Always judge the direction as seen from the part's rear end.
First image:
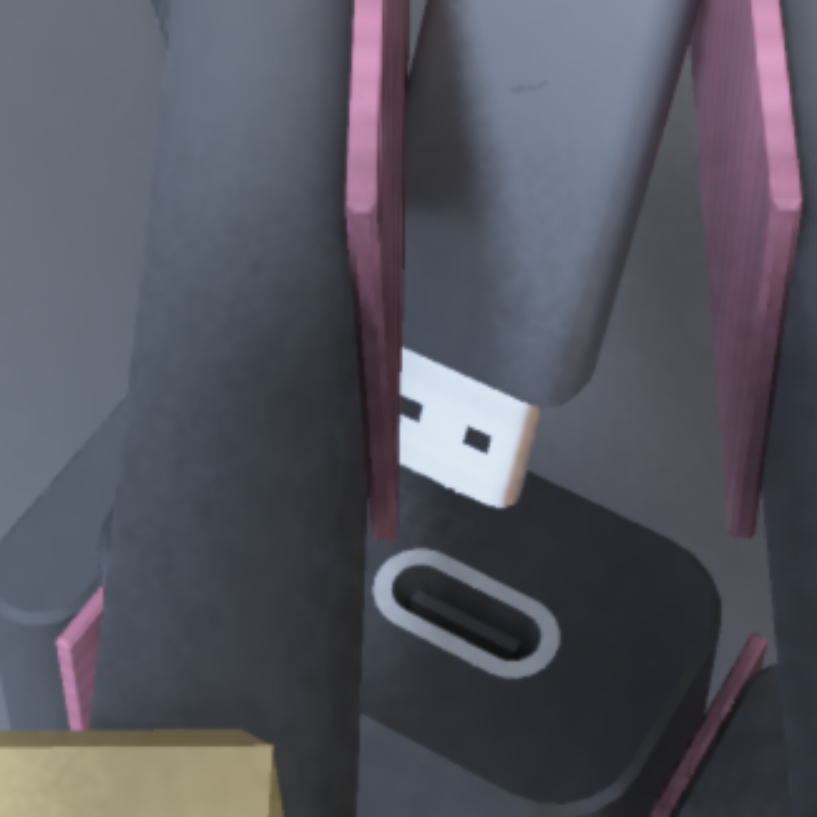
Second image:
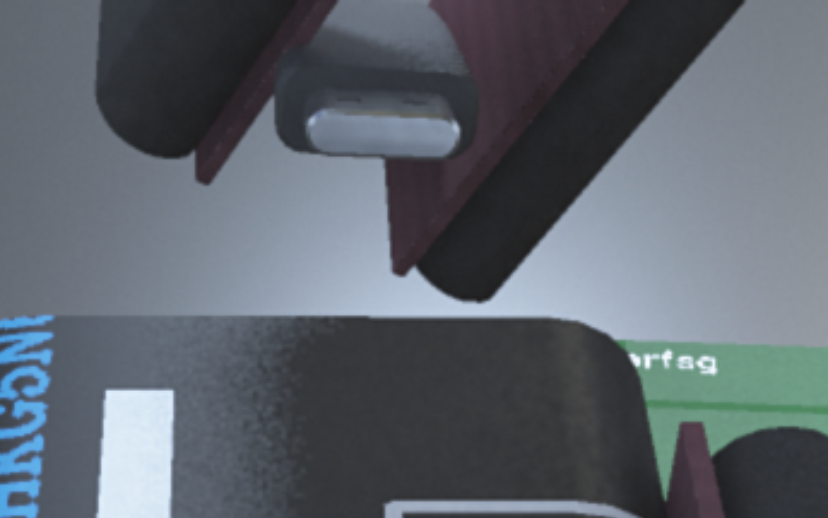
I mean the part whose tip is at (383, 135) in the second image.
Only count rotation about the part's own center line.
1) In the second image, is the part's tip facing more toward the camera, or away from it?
toward

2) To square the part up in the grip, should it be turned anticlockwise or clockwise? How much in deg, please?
anticlockwise, 25 deg
